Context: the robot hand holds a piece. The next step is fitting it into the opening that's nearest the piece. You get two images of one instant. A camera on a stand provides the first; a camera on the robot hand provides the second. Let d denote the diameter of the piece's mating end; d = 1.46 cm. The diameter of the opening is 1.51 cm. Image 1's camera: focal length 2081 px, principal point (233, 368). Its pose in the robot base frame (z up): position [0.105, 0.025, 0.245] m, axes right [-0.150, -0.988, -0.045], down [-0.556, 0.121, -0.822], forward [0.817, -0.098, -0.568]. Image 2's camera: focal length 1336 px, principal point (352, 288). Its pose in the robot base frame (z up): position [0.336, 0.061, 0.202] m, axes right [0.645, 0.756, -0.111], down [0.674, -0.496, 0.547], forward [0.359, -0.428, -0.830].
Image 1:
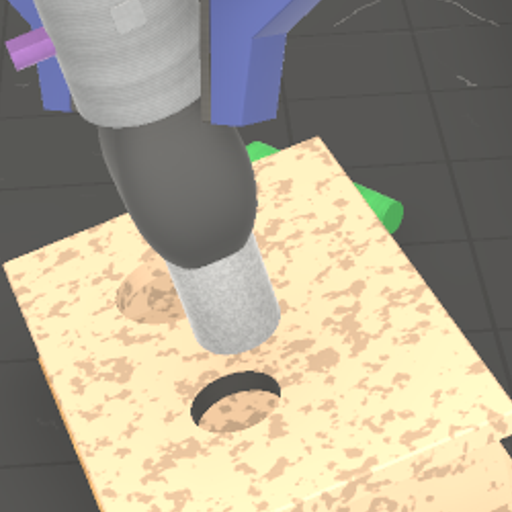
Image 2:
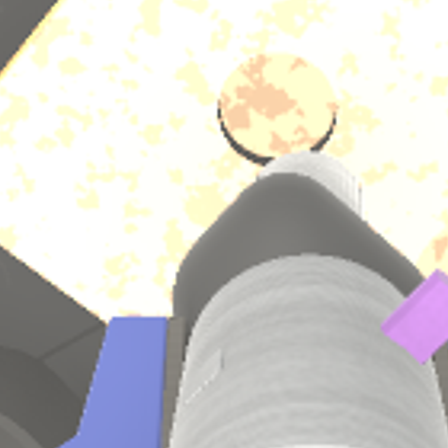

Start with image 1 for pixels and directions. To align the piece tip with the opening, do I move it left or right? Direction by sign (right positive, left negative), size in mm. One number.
-4.4
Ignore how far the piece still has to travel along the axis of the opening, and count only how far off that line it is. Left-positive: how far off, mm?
-4.4 mm
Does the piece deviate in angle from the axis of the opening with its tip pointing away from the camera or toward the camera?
Away
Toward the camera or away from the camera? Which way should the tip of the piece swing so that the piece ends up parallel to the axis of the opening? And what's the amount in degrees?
2° toward
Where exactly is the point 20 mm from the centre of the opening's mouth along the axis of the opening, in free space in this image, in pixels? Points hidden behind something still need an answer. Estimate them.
(202, 305)
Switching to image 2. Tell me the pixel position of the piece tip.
(305, 206)
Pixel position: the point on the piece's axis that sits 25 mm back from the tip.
(307, 277)
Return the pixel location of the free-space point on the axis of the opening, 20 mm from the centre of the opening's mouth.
(275, 160)
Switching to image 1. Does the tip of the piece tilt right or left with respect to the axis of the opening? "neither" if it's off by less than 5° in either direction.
neither
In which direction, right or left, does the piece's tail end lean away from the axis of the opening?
Left
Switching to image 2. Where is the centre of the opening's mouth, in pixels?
(277, 111)
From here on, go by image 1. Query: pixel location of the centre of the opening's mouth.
(235, 401)
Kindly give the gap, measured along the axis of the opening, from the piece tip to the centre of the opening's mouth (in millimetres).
6.9
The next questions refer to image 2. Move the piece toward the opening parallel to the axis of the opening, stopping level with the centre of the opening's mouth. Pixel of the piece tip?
(305, 187)
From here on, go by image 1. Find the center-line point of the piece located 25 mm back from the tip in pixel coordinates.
(193, 206)
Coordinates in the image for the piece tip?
(238, 325)
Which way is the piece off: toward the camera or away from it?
Away from the camera, 9.8 mm.
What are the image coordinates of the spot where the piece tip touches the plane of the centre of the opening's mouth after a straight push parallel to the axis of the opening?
(249, 358)
